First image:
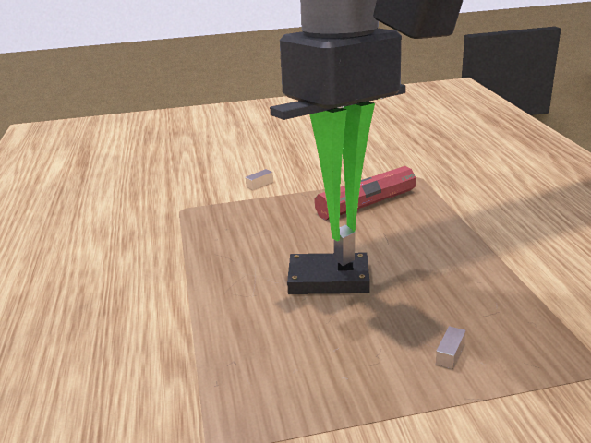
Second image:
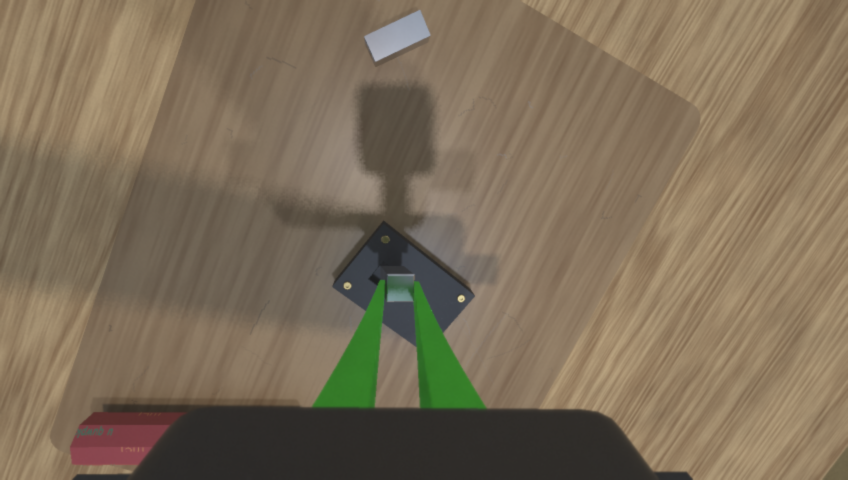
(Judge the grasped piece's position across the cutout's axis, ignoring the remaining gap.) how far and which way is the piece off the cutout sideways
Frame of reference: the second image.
3 mm right
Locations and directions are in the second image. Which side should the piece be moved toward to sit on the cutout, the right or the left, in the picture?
left
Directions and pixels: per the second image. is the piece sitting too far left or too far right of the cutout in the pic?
too far right
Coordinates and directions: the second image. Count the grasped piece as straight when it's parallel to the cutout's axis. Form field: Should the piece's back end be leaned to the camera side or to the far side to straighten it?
The back end should be leaned 9° to the far side.
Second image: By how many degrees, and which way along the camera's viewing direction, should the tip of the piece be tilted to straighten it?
9° toward the camera
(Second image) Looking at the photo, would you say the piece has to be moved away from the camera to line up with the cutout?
Yes
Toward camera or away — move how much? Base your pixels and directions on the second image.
3 mm away from the camera.
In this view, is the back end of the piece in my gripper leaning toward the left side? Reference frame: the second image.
No
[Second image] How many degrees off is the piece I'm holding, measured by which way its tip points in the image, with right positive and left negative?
-6°
